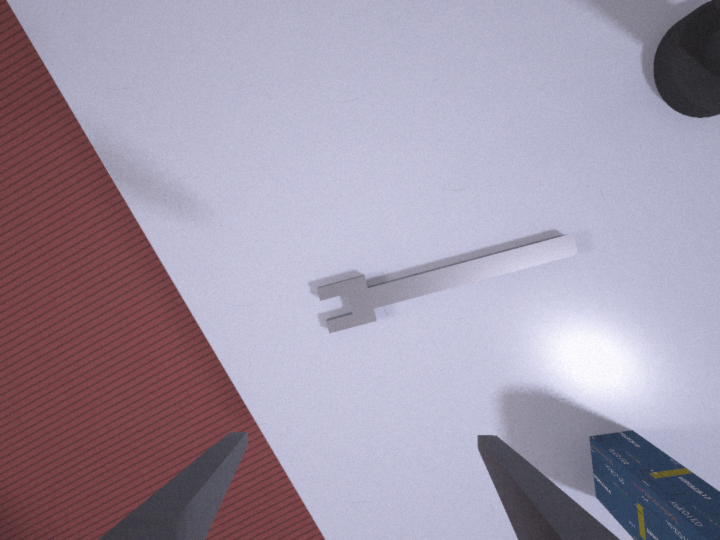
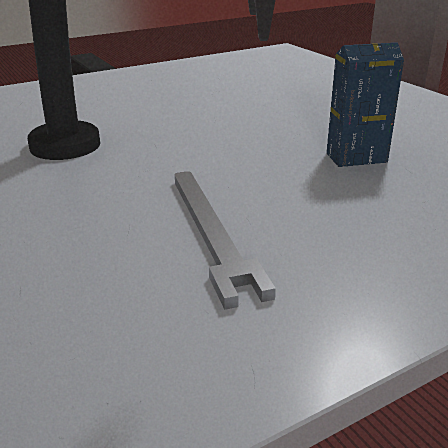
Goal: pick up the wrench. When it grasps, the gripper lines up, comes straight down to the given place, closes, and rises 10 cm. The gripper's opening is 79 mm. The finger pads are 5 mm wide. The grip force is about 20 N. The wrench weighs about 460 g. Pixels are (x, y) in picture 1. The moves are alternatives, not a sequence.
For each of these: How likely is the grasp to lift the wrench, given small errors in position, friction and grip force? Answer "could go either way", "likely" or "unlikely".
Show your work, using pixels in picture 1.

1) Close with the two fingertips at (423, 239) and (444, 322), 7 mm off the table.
Way in: clear.
The fingers overlap it by 4 mm from their tips.
Width at the pads: 19 mm
Once gripped, the pads press on it head-on.
Weight: about 460 g
Center of mass: (434, 280), 2 mm horizontally from the middle of where it's gripped
The pads can hold that.
Answer: likely

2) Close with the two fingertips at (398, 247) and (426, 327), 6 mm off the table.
Way in: clear.
The fingers overlap it by 6 mm from their tips.
Width at the pads: 19 mm
Once gripped, the pads press on it head-on.
Weight: about 460 g
Center of mass: (434, 280), 21 mm horizontally from the middle of where it's gripped
The pads can hold that.
Answer: likely

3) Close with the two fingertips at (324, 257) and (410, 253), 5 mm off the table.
Way in: clear.
Between the pads: nothing. They close 15 mm to the side of it.
Answer: unlikely
